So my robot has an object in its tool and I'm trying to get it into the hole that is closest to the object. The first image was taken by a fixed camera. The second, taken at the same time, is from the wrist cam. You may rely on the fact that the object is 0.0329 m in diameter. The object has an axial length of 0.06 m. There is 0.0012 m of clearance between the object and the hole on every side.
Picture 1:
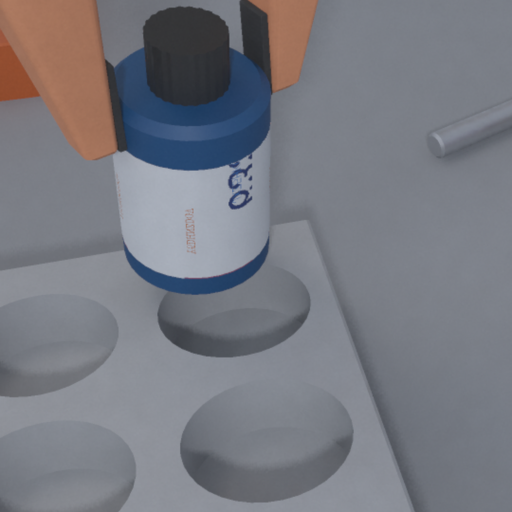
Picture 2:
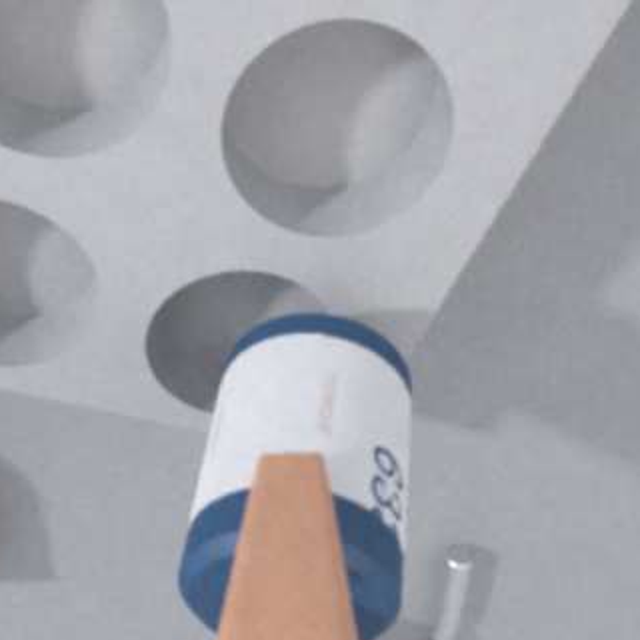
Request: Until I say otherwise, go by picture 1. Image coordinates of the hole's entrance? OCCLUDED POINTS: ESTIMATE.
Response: (234, 307)

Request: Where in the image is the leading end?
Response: (197, 248)

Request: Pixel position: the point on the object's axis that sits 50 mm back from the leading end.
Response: (188, 72)

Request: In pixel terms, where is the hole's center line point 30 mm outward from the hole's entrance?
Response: (217, 199)

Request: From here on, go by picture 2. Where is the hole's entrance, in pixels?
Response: (242, 349)

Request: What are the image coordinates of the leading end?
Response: (318, 377)

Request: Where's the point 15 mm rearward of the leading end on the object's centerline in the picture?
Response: (310, 440)

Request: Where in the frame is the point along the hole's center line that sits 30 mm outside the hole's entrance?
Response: (250, 472)

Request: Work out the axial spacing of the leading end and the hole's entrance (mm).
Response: 9.6 mm

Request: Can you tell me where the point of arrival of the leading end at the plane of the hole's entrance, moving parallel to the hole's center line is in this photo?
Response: (313, 341)

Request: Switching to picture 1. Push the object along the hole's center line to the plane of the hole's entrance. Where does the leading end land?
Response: (203, 281)

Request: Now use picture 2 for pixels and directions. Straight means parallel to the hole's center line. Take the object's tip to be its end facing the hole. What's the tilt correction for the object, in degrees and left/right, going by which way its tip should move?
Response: 11° left

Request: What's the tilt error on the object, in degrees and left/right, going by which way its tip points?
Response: 11° right

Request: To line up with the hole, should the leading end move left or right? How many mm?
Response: Left, 13.2 mm

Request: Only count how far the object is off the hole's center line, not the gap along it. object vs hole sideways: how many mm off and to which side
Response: 13.2 mm, right

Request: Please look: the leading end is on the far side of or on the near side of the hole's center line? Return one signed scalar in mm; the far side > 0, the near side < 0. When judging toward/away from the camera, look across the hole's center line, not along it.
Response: -0.1

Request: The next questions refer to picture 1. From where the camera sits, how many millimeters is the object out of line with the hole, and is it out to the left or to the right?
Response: 6.2 mm, to the left

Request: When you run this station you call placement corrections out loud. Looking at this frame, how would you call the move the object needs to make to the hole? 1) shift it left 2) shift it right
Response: 2

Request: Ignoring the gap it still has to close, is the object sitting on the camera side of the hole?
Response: No
